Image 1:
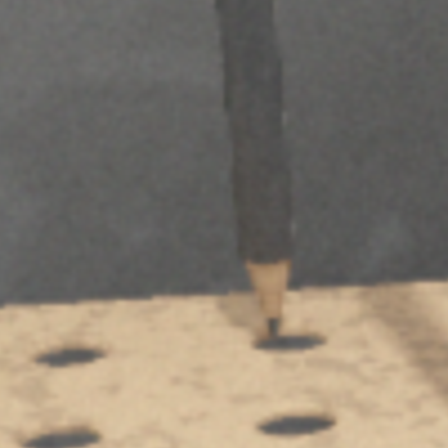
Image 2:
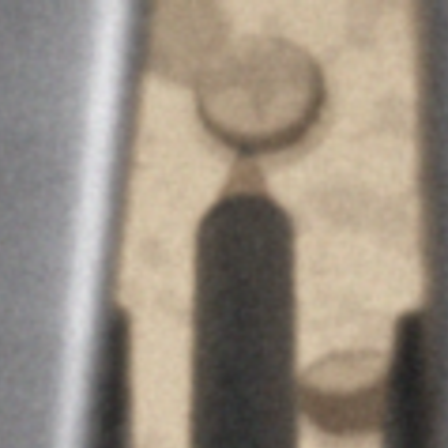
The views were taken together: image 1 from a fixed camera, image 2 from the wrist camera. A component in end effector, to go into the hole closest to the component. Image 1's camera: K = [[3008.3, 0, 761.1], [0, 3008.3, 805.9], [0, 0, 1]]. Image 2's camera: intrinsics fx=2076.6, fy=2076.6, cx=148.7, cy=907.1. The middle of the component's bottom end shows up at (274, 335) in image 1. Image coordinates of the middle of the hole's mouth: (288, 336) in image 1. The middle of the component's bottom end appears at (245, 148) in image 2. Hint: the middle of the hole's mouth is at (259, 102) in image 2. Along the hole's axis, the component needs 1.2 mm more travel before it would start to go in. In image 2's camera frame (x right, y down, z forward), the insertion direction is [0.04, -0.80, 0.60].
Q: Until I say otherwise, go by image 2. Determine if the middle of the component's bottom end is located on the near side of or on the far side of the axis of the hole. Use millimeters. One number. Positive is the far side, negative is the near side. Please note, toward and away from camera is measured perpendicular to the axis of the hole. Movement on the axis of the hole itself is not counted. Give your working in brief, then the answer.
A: Image 2: leading end at (245, 148), hole at (259, 102)
Image 1: leading end at (274, 335), hole at (288, 336)
Let g be the gap along the axis, d the offset away from image 2's camera, and s the offset to the right in image 2
s ≈ -1.0 mm
In image 2 it looks 3.0 mm out along the axis: 0.52 g + 0.85 d = 3.0
In image 1 it looks 0.3 mm out along the axis: 0.94 g - 0.33 d - 0.1 s = 0.3
Solving: g = 1.2 mm, d = 2.8 mm
Answer: +2.8

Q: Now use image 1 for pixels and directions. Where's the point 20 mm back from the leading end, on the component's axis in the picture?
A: (261, 179)

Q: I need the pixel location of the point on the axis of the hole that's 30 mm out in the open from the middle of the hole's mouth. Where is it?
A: (268, 102)

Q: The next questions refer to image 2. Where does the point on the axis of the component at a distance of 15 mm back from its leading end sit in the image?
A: (244, 278)

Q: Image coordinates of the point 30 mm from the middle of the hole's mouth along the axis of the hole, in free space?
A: (257, 375)

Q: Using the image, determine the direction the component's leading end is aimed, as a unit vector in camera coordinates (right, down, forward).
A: [0.03, -0.80, 0.60]

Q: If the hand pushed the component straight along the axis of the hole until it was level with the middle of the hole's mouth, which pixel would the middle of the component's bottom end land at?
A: (245, 138)

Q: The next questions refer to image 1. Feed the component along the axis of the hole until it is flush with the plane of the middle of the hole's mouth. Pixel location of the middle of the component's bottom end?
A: (275, 344)

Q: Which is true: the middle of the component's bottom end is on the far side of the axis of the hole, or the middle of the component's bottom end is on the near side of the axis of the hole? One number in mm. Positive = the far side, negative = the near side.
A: -2.4

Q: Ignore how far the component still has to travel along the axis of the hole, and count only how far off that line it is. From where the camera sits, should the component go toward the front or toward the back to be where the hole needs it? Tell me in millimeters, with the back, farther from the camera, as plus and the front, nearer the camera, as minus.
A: +2.4 mm
